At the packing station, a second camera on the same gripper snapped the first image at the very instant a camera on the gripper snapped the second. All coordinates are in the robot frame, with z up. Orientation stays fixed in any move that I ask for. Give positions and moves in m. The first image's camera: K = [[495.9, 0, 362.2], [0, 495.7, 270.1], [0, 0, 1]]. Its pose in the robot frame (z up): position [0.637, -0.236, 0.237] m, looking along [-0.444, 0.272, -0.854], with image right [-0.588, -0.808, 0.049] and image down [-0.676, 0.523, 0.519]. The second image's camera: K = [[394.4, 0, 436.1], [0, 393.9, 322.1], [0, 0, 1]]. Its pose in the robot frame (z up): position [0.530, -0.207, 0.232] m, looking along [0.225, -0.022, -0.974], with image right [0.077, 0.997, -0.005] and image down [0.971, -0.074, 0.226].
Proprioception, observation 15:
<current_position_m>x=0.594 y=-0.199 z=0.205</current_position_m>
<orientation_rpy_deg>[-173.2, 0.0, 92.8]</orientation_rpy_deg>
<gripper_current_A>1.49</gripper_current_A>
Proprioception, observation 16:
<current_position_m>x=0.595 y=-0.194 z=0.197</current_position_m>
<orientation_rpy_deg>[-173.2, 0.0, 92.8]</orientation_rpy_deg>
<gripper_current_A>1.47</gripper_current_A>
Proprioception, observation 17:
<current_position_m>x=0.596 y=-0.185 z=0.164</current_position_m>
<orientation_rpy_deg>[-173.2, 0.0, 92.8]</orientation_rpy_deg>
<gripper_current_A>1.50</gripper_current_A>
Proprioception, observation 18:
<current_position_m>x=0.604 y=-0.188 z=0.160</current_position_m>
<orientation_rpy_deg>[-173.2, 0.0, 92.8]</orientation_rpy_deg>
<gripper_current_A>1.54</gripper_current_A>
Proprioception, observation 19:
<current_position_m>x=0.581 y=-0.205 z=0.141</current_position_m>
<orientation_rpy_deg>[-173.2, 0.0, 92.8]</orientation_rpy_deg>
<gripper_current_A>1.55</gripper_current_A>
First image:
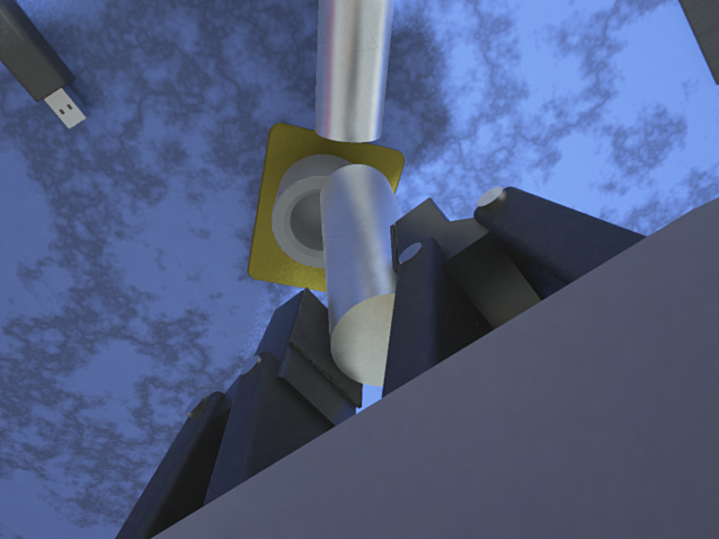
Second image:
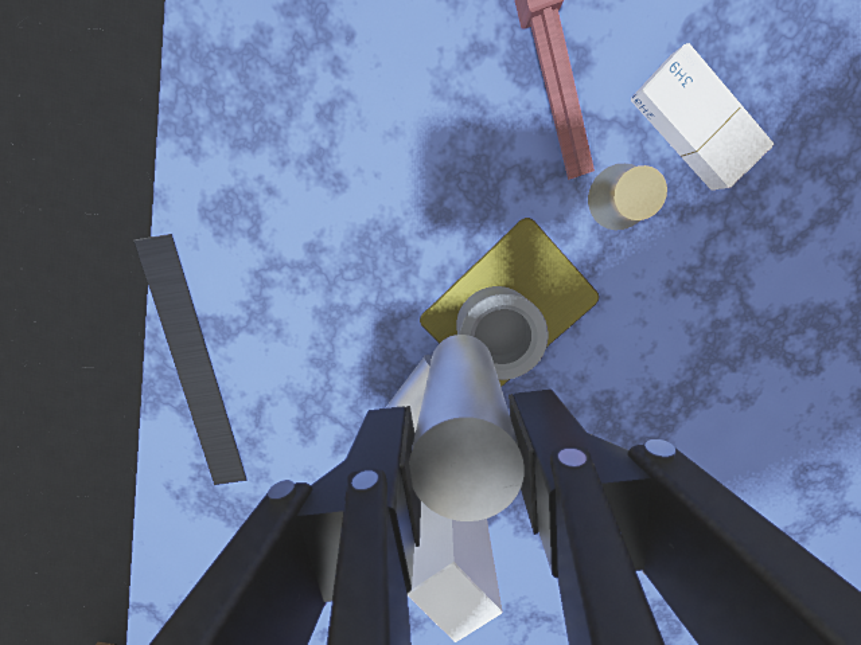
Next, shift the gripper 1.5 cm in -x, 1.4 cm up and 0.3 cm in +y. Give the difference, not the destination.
x=-0.015 y=0.003 z=0.014

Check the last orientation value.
[-173.2, 0.0, 92.8]
